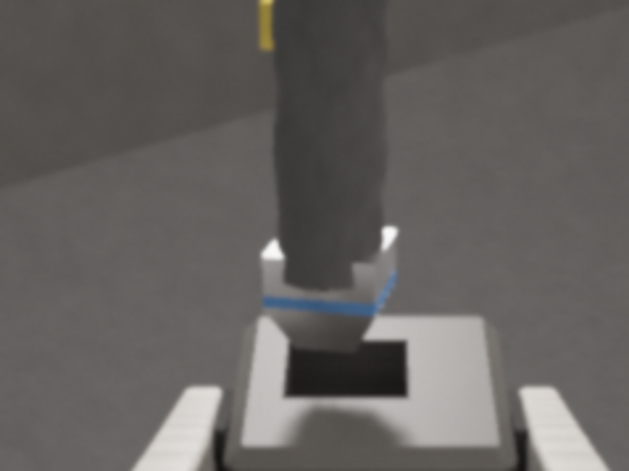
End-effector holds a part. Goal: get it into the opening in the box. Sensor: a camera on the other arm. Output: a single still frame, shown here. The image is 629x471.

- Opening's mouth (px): (346, 368)
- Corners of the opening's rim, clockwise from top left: (289, 340), (405, 340), (408, 397), (283, 397)
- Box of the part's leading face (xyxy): [294, 326, 367, 353]
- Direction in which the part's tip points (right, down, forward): [-0.01, 0.91, 0.41]
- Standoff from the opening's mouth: 6.3 mm
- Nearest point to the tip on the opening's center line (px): (346, 323)
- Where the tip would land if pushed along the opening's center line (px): (332, 384)
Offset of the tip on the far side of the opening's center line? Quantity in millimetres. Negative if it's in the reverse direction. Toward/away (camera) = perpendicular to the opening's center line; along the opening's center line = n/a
-4.3
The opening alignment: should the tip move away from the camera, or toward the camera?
Away
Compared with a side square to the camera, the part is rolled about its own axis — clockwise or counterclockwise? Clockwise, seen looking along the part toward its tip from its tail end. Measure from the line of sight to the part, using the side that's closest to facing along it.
Clockwise
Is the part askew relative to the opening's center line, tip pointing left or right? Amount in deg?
Left, 1 deg
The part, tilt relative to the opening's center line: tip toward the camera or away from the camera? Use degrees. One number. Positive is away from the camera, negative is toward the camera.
-5
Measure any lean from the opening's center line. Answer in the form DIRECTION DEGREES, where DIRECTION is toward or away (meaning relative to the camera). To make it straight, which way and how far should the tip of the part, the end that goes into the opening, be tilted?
away 5
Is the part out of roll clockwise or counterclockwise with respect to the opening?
Clockwise
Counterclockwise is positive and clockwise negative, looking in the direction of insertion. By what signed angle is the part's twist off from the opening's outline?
-12°
